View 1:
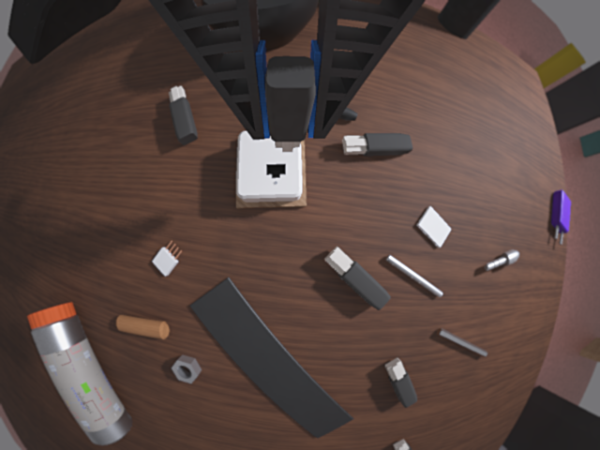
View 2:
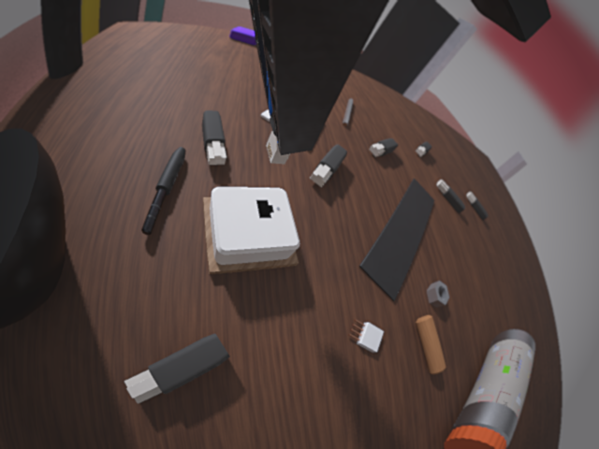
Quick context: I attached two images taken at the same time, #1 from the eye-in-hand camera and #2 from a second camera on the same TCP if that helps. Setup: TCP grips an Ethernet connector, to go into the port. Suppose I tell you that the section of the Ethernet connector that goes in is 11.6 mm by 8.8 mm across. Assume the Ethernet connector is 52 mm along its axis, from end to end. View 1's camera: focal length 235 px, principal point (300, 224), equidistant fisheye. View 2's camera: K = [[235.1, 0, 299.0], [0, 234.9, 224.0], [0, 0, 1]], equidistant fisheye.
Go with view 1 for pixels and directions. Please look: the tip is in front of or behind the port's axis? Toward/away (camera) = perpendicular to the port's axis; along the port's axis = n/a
Behind

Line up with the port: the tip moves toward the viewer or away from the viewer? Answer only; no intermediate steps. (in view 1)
Toward

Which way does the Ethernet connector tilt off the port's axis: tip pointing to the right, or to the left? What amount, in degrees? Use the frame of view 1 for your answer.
Left, 1 deg

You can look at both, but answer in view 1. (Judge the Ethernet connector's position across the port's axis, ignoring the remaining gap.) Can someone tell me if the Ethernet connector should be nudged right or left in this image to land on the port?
It should be nudged left.

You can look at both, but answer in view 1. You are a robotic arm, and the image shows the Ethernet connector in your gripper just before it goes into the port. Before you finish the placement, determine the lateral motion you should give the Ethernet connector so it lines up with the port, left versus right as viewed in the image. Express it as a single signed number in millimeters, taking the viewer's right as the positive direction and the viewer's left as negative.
-7.5 mm
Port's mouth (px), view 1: (275, 169)
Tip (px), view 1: (287, 141)
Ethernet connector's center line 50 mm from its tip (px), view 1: (290, 74)
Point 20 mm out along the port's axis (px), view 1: (273, 158)
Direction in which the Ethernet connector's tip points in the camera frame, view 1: [-0.07, 0.06, 1.00]
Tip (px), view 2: (275, 154)
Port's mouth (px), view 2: (263, 208)
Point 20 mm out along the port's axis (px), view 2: (274, 187)
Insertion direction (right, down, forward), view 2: [-0.39, 0.48, 0.79]
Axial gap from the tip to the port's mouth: 34.7 mm
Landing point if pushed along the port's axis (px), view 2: (256, 198)
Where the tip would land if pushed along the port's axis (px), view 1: (287, 164)
